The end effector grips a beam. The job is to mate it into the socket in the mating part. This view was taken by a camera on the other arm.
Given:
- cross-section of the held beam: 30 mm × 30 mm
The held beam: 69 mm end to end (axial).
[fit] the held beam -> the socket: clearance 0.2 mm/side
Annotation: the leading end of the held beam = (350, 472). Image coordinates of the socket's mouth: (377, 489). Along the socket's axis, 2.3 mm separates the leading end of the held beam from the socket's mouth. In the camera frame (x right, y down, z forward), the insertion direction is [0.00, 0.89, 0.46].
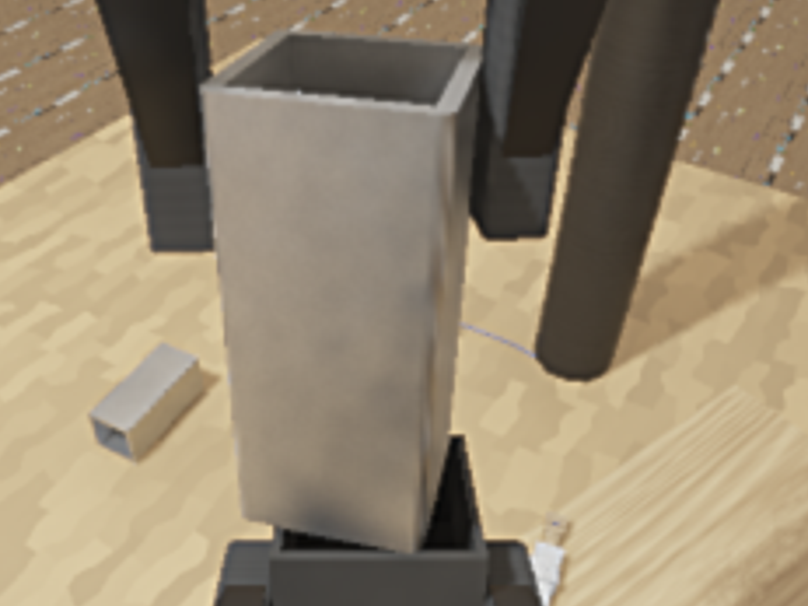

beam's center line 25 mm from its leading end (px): (351, 352)
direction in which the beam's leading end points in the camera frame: [-0.01, 0.83, 0.56]
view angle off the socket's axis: 52°
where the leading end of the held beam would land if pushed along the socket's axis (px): (351, 483)

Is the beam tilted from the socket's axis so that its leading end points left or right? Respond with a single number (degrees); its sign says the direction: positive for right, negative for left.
-1

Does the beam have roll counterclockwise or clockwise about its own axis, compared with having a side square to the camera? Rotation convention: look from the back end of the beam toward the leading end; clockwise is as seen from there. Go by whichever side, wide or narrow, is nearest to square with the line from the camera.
clockwise

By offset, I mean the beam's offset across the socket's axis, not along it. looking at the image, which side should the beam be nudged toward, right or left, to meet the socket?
right

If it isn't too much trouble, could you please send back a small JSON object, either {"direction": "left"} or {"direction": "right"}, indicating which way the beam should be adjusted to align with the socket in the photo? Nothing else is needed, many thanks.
{"direction": "right"}

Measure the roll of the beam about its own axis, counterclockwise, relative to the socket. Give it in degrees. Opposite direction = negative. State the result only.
-14

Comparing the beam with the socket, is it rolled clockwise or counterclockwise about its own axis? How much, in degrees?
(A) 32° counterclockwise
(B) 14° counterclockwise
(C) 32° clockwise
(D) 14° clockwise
D

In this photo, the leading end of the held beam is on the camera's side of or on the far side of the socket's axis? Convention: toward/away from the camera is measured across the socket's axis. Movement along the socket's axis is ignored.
far side

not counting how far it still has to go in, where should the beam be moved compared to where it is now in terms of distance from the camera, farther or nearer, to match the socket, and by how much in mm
nearer, 1.7 mm

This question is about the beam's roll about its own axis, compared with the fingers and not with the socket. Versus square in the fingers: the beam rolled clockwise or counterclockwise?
clockwise

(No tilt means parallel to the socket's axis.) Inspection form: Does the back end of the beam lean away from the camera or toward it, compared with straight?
The back end leans 6° toward the camera.

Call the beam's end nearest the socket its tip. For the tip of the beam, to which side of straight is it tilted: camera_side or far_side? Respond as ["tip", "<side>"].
["tip", "far_side"]
